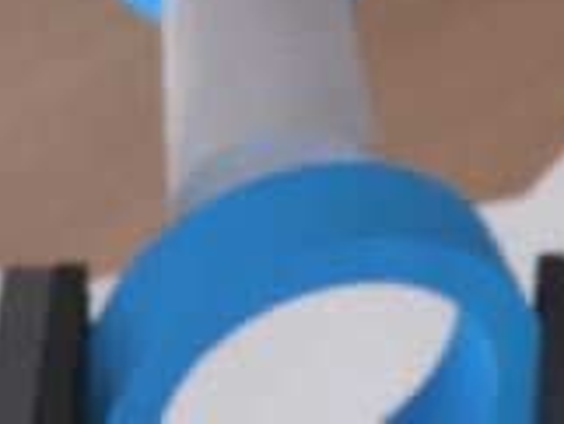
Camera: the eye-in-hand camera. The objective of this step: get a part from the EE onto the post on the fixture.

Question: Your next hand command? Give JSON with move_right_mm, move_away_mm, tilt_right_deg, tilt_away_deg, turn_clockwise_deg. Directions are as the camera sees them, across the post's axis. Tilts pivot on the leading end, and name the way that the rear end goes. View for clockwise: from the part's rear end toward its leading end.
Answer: {"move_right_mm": -0.3, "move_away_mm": -3.6, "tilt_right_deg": -9, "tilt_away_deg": 1, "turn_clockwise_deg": 0}
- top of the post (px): [280, 217]
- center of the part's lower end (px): [300, 335]
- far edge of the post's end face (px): [290, 297]
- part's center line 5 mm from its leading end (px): [321, 398]
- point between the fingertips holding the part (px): [311, 344]
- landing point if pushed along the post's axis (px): [289, 255]
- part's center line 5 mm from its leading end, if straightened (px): [308, 402]
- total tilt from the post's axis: 9°
